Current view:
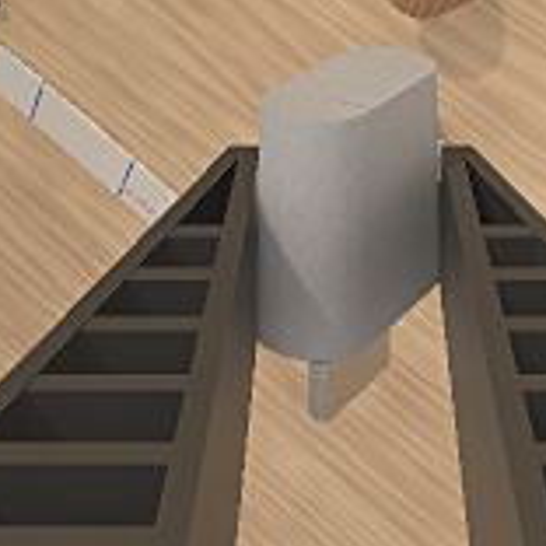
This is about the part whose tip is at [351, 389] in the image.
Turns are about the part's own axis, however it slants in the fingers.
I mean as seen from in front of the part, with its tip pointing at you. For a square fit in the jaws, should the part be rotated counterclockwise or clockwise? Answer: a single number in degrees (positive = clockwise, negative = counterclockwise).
31.8
